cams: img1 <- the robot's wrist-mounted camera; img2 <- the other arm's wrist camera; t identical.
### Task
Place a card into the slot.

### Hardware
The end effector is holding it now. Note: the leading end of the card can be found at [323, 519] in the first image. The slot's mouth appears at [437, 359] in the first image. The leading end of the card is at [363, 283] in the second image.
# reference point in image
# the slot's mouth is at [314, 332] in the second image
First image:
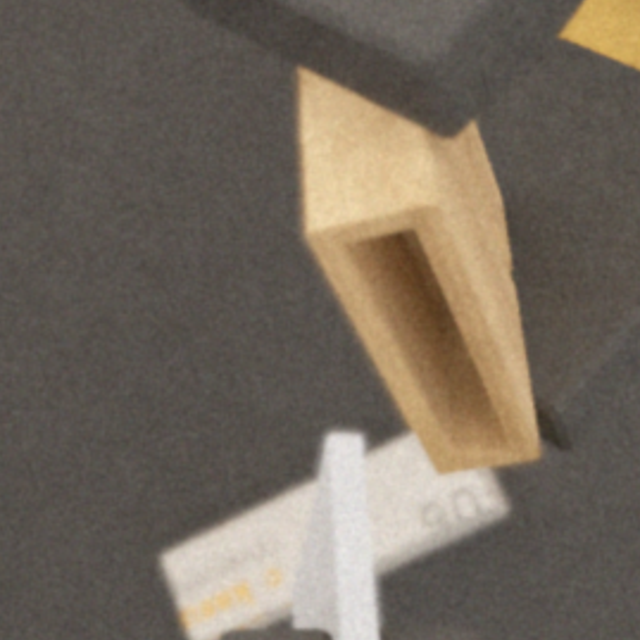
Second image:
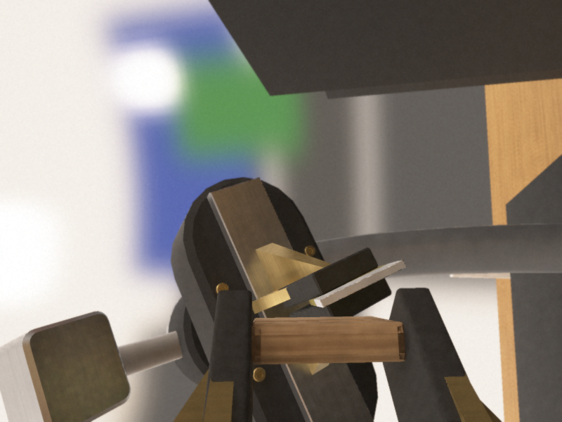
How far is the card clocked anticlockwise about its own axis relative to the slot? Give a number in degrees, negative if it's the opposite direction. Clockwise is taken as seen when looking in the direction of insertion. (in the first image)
-24
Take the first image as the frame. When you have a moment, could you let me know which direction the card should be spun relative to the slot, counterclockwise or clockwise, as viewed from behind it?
Counterclockwise
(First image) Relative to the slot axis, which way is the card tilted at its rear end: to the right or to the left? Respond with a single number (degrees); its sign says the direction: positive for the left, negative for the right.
0
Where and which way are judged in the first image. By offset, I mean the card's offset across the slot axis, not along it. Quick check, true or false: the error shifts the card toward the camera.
False
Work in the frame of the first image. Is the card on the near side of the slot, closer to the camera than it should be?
No
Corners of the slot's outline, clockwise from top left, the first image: [342, 244], [414, 226], [513, 451], [454, 462]
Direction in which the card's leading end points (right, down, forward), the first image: [-0.01, -0.83, 0.55]
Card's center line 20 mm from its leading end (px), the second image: [349, 285]
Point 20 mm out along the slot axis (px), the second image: [306, 326]
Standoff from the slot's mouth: 0.2 cm
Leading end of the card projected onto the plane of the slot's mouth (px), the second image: [366, 283]
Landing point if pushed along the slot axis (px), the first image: [321, 487]
